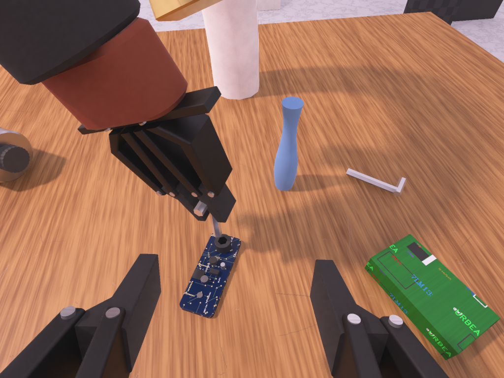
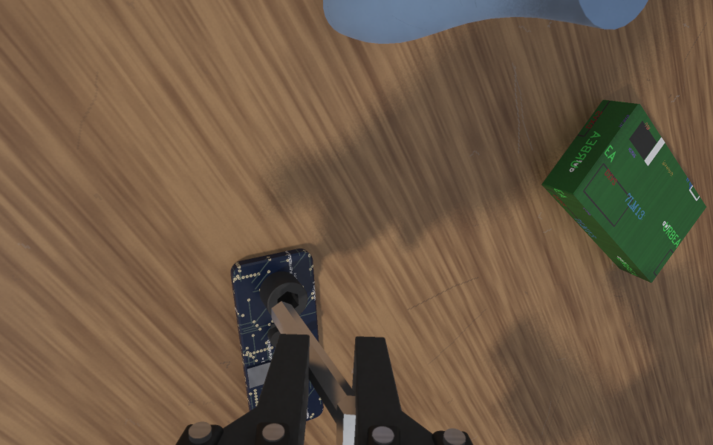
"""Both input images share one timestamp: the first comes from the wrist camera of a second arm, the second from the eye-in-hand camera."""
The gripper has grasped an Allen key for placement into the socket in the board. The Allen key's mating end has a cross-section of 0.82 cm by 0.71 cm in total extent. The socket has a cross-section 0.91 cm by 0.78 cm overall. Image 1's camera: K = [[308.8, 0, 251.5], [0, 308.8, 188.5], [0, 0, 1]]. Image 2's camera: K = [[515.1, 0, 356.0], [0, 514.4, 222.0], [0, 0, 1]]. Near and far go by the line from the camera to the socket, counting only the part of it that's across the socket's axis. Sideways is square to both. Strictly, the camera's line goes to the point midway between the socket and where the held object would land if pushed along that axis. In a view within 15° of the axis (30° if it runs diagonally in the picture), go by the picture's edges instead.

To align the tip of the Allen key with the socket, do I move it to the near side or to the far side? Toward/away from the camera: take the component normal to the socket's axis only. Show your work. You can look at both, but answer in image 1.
Image 1: tip at (217, 234), socket at (222, 240)
Image 2: tip at (281, 311), socket at (288, 302)
Let g be the gap along the axis, d the offset away from image 1's camera, and s the offset to the right in image 1
s ≈ -3.5 mm
In image 1 it looks 6.4 mm out along the axis: 0.53 g + 0.85 d + 0.01 s = 6.4
In image 2 it looks 1.0 mm out along the axis: 0.53 g - 0.84 d - 0.04 s = 1.0
Solving: g = 6.9 mm, d = 3.3 mm
Answer: Near side
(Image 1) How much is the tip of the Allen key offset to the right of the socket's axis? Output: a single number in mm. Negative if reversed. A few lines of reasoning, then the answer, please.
Tip at (217, 234), socket at (222, 240)
Gap along the axis ≈ 6.9 mm
Pushed straight in, it lands at (218, 238)
Its miss has a component of 3.8 px left
Scale that way ≈ 1.07 px/mm
Offset = 3.8 / 1.07 = 3.6 mm
Answer: -3.6
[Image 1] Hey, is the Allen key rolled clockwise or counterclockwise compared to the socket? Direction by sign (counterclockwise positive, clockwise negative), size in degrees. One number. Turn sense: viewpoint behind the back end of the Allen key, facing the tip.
-4
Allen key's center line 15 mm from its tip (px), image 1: (216, 225)
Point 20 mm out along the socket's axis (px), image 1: (220, 228)
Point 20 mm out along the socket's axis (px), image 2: (307, 328)
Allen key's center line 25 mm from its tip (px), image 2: (305, 347)
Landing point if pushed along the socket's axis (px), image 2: (275, 302)
